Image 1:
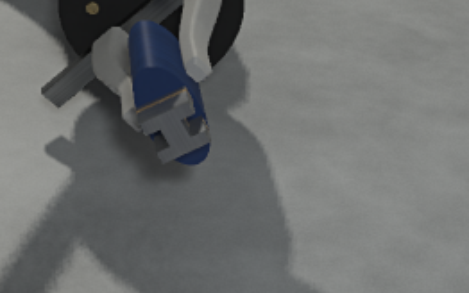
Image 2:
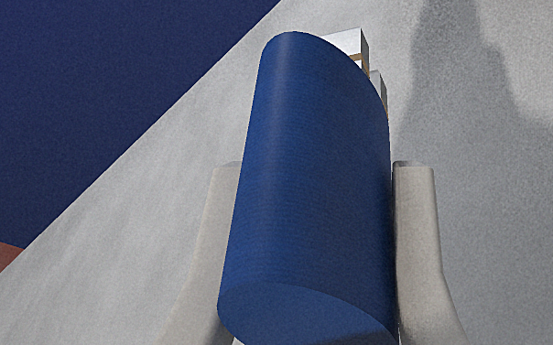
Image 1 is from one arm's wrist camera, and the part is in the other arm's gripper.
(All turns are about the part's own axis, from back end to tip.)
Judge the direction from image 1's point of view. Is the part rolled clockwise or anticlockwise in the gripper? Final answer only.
Clockwise

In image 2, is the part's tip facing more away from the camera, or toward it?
Away

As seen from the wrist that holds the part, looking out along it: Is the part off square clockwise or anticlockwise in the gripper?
Anticlockwise
